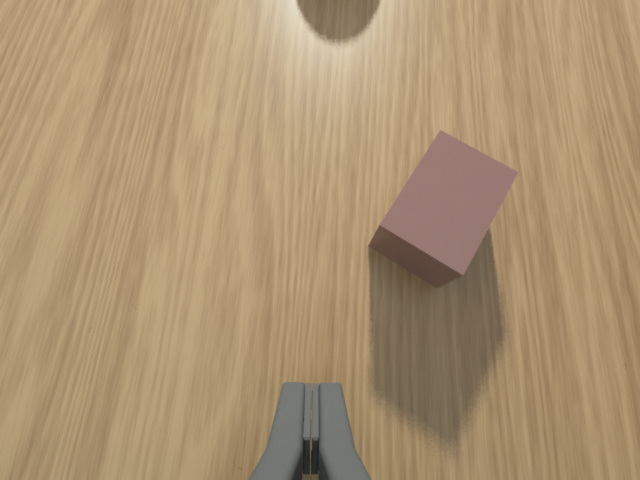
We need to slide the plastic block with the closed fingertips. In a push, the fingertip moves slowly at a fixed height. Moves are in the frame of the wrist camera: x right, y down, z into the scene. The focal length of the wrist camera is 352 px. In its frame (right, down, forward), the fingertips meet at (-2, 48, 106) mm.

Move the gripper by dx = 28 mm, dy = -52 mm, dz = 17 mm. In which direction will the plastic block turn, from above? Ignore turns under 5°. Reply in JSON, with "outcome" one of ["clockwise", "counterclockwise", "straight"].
{"outcome": "clockwise"}

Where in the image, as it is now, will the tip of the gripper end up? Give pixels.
(393, 228)

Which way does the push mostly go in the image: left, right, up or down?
up

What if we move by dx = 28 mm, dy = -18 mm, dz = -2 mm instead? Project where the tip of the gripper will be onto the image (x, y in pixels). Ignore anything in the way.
(406, 341)

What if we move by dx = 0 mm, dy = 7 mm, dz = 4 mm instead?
(312, 414)

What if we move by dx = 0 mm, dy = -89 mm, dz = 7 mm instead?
(312, 112)
